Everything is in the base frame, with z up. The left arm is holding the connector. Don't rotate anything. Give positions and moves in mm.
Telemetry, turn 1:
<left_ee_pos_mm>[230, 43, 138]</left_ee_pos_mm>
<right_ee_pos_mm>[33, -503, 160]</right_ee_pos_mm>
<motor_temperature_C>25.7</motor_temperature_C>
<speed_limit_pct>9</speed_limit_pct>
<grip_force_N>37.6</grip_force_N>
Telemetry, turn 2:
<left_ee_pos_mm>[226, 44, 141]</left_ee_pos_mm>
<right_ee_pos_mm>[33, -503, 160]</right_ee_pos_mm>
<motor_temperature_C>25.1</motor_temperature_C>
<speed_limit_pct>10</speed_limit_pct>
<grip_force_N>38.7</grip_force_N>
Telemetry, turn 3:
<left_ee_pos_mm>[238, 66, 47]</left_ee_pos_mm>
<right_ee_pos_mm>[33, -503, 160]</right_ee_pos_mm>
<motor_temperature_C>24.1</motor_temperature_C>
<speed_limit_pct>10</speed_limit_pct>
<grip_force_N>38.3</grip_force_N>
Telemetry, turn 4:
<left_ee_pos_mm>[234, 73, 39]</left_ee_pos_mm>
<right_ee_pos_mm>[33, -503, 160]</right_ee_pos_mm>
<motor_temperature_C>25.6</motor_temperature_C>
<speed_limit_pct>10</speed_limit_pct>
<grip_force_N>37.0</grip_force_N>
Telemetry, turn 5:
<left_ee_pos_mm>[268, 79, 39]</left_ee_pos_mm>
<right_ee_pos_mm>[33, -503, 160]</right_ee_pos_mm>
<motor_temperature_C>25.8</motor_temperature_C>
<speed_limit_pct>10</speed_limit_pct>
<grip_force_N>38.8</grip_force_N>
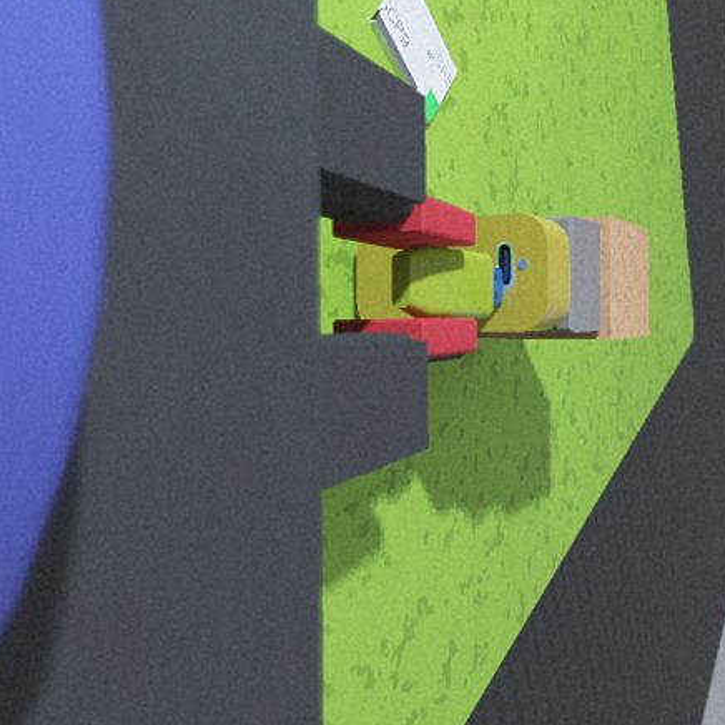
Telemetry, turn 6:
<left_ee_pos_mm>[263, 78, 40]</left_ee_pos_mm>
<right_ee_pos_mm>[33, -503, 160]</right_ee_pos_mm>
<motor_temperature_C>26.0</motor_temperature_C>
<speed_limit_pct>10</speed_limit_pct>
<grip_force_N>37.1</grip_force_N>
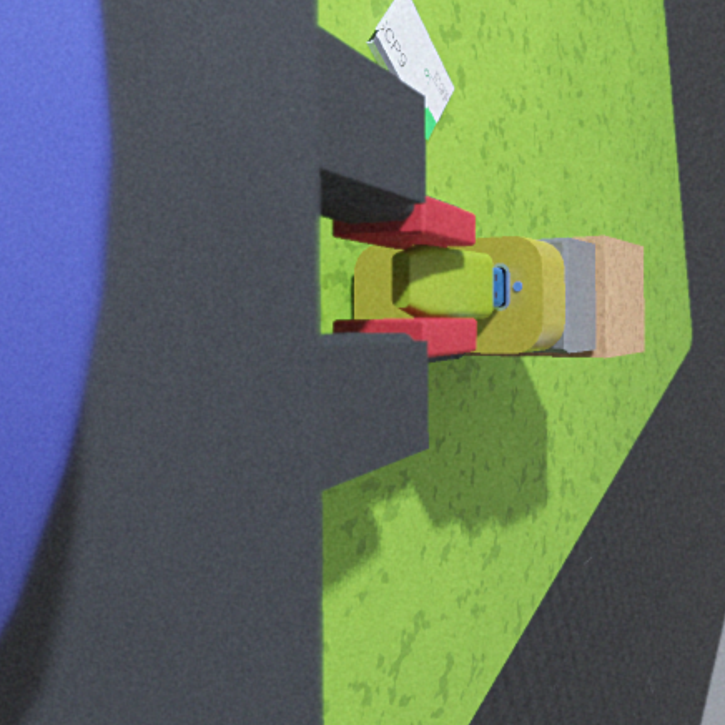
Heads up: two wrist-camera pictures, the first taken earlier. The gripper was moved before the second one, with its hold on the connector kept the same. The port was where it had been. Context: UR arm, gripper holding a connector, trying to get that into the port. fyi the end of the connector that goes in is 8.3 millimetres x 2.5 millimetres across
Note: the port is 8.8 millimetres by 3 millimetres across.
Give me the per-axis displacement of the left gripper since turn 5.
[-5, -1, 1]

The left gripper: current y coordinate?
78

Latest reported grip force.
37.1 N
